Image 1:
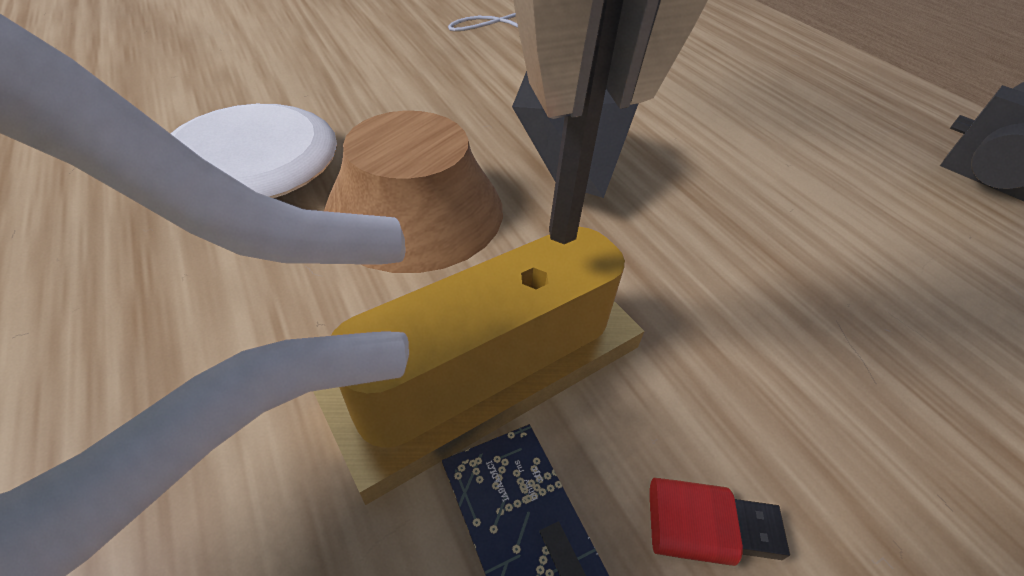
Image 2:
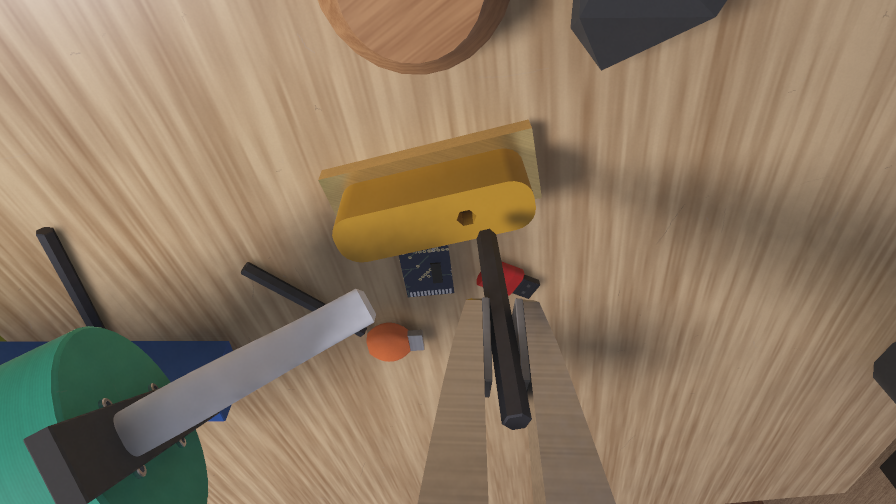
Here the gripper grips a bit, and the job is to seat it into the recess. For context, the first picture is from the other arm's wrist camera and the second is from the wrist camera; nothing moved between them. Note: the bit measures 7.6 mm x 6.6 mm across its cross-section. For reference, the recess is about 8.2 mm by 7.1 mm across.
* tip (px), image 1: (562, 235)
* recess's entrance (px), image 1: (534, 278)
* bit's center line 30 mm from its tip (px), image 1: (580, 129)
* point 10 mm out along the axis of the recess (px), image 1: (537, 251)
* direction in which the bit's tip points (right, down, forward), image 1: [-0.06, 0.67, 0.74]
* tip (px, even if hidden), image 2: (486, 235)
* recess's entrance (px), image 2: (466, 217)
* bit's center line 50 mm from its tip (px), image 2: (503, 338)
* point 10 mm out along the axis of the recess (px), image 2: (468, 233)
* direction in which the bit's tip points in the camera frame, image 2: [-0.03, -0.63, 0.77]
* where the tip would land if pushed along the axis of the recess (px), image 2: (483, 216)
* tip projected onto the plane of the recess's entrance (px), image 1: (556, 271)

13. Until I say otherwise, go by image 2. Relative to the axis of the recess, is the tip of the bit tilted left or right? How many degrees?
0°

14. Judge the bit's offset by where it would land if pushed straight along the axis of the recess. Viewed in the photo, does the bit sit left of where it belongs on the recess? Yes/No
No

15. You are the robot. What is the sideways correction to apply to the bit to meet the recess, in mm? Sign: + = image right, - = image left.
-6.7 mm
